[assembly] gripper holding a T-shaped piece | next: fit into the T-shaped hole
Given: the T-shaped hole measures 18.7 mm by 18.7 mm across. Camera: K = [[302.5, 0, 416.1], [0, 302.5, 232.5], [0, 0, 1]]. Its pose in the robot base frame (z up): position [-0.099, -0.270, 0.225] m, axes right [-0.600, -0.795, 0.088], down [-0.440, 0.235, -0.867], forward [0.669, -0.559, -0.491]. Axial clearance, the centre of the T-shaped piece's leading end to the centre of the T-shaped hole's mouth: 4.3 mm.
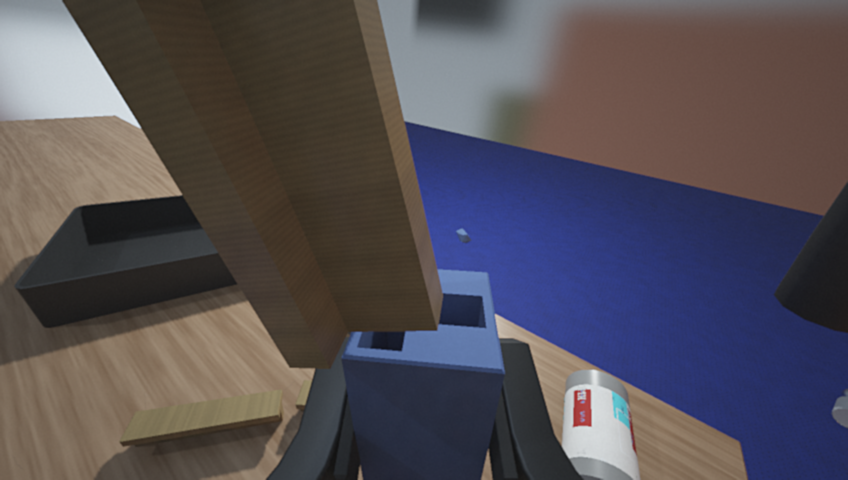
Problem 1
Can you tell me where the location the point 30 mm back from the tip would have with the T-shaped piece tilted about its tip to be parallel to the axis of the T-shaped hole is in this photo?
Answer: (359, 74)
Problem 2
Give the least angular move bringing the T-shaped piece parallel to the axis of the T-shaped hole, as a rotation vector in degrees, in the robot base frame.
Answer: [9, -8, 0]
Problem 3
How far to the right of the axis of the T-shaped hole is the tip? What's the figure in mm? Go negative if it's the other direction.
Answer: -7
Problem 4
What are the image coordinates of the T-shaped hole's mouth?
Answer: (427, 306)
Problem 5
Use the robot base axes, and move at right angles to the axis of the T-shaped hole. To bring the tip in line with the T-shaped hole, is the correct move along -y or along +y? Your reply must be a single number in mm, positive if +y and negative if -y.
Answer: -10
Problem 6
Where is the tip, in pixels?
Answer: (378, 315)
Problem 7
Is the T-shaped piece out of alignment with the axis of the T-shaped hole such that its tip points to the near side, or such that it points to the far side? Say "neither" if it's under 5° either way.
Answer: neither
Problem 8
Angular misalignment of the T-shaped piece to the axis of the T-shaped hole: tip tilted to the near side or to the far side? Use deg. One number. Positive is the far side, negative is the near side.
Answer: -1
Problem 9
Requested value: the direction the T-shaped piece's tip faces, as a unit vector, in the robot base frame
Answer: [-0.20, -0.22, -0.95]
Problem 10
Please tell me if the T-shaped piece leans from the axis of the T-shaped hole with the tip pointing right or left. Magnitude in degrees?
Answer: right, 12°
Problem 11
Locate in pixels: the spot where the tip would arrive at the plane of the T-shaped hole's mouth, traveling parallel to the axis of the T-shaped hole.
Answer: (380, 337)
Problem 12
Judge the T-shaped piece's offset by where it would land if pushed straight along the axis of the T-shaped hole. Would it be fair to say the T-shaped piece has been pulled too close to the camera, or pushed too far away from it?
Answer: pulled
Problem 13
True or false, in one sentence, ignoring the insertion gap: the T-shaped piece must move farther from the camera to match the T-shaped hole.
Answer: True, it must move farther from the camera.
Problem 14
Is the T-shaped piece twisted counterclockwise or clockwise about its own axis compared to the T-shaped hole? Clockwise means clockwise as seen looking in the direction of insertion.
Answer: clockwise
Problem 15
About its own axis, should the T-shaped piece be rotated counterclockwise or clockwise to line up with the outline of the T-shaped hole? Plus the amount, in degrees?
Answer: counterclockwise, 5°
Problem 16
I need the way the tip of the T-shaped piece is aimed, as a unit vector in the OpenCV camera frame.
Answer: [0.21, 0.86, 0.46]
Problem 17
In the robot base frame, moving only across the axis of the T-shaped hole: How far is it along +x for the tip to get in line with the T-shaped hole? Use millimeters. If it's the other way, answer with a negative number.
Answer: 1
